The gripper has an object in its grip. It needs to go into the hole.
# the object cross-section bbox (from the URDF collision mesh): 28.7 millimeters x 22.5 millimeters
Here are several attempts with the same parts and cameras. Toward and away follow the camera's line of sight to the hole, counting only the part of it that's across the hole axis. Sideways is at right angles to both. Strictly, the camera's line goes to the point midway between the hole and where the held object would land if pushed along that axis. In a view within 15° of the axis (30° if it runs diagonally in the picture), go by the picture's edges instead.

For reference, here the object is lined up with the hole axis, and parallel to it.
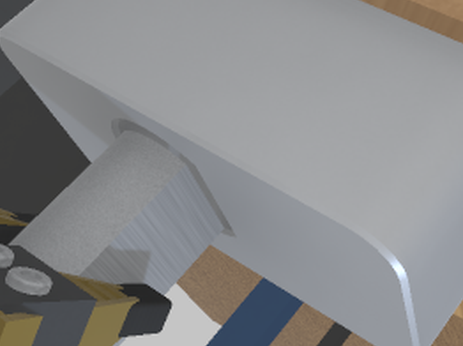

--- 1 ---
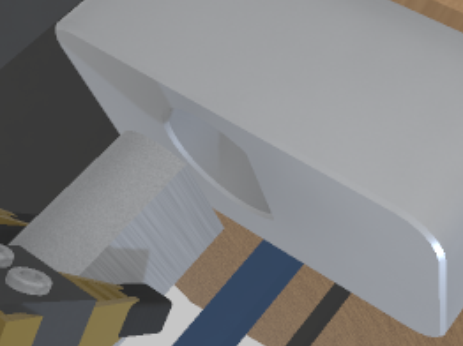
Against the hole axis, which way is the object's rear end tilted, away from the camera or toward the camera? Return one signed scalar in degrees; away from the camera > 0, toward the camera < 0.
0

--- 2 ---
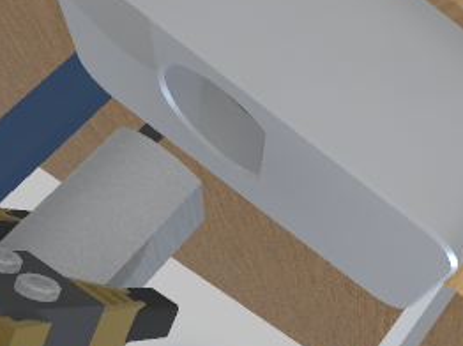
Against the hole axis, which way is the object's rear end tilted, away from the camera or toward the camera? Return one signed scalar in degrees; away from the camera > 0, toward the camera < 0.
0

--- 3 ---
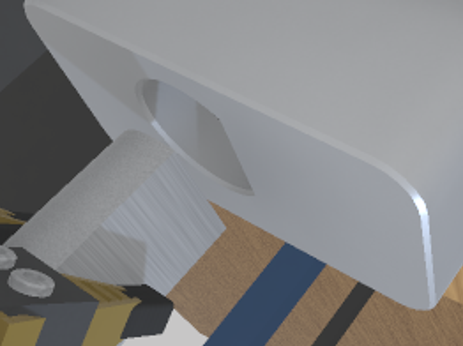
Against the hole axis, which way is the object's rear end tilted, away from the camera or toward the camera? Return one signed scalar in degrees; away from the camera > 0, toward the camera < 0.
-2

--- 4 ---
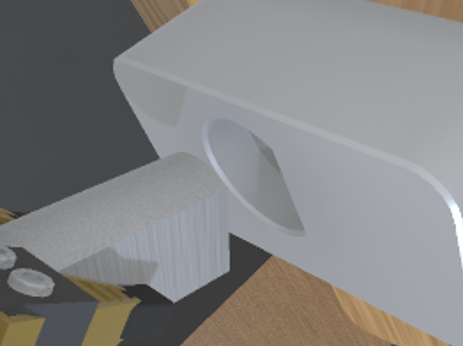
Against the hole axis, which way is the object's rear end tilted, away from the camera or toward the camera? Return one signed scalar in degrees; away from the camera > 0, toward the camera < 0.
-10

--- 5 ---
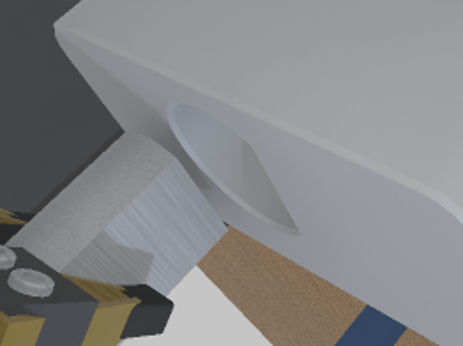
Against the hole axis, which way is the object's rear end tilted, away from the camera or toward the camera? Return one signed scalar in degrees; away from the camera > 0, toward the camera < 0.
0

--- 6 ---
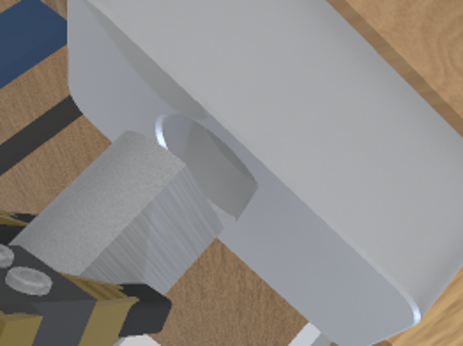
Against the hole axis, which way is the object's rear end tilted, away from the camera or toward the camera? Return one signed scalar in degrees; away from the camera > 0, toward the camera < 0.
6

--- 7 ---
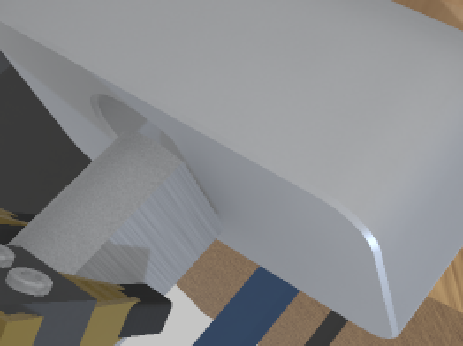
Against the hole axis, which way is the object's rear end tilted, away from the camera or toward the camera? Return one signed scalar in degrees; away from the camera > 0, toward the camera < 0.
0
